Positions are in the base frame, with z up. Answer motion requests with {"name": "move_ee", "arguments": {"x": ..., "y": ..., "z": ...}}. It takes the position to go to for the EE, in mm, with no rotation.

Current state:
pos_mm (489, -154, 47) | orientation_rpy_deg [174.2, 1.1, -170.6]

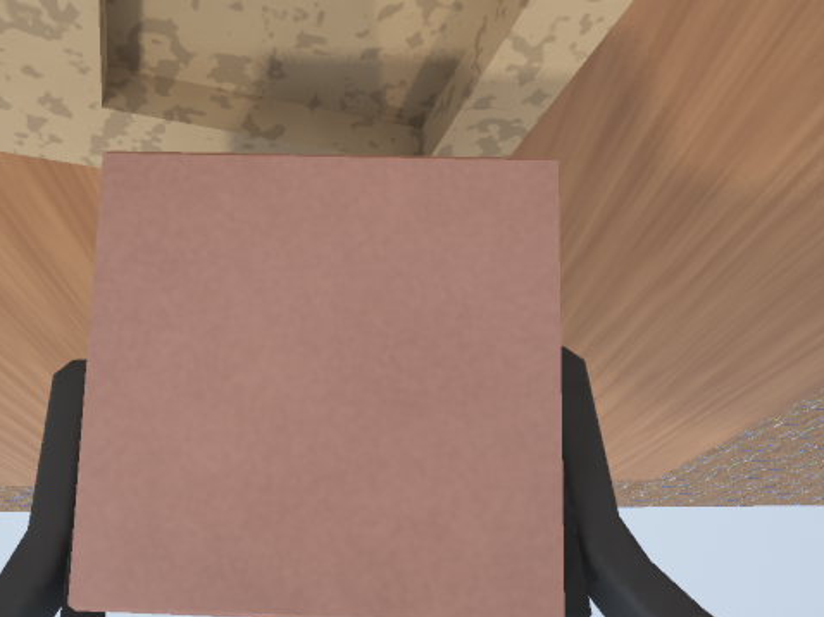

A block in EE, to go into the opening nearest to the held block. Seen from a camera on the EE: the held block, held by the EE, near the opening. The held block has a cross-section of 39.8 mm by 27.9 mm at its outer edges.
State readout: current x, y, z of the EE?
(489, -154, 47)
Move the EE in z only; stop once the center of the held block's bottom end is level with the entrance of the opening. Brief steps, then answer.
Now at (489, -154, 47)
Move by (0, 0, -15)
x: 489 + 0 = 489
y: -154 + 0 = -154
z: 47 - 15 = 32
=> {"name": "move_ee", "arguments": {"x": 489, "y": -154, "z": 32}}
